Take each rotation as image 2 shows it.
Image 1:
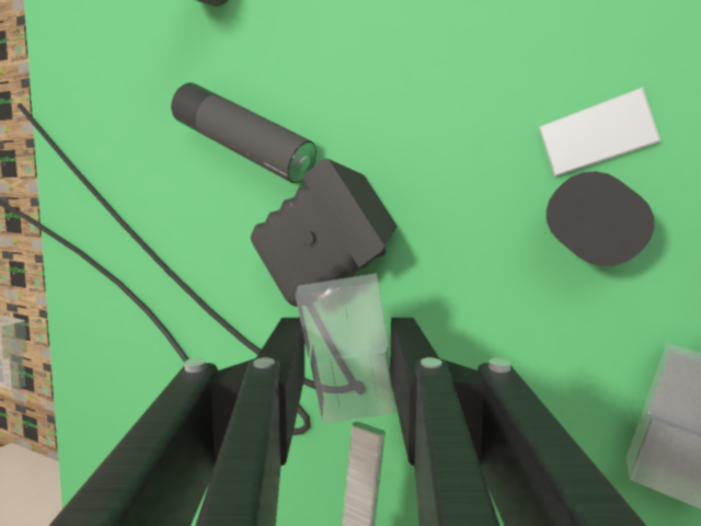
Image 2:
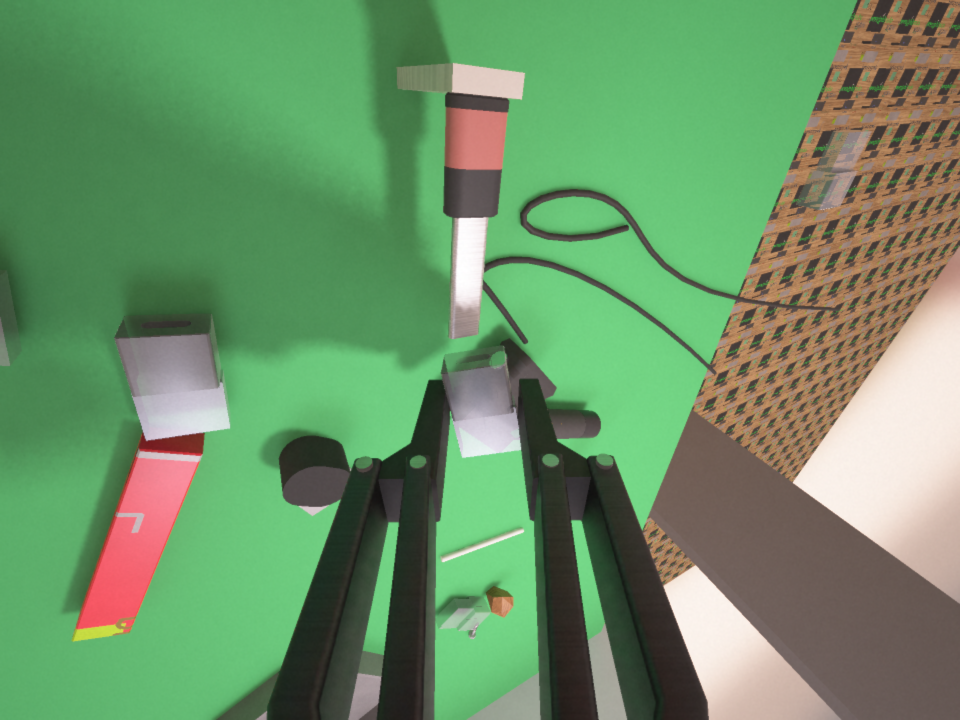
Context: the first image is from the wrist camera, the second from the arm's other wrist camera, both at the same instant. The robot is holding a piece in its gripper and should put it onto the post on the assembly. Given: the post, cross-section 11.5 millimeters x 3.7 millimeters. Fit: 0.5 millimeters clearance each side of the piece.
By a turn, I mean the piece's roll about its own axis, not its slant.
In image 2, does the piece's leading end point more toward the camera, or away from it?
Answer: Toward
